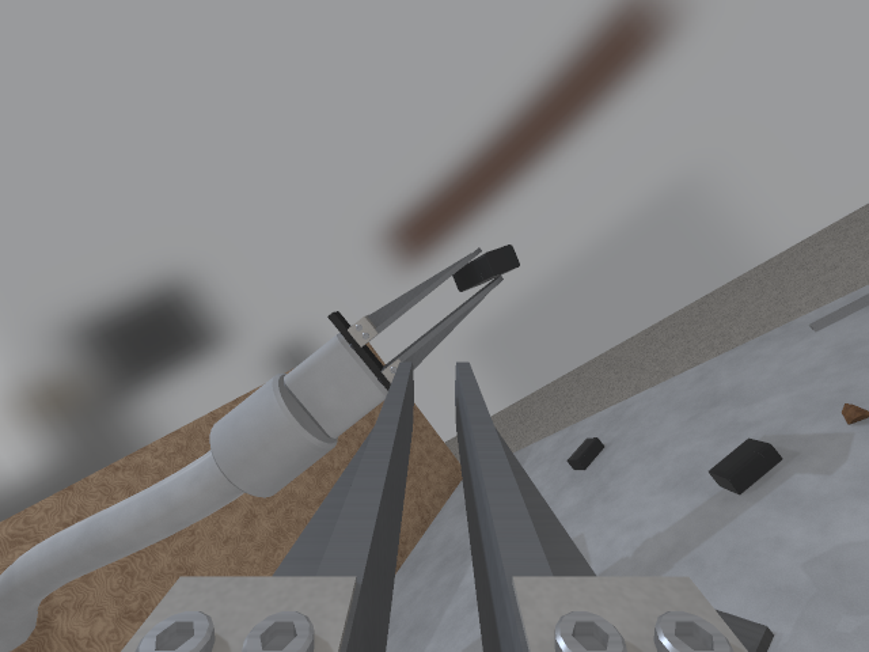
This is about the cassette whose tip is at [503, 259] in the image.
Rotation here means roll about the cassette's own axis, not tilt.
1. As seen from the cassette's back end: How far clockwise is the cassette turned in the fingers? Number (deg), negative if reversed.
-16
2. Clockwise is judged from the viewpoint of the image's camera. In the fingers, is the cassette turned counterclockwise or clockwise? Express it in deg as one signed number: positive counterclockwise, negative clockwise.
-16
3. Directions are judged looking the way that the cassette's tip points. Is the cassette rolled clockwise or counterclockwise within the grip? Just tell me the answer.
Counterclockwise
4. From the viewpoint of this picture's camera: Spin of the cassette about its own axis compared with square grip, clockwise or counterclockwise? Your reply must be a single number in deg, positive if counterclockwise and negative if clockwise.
-16
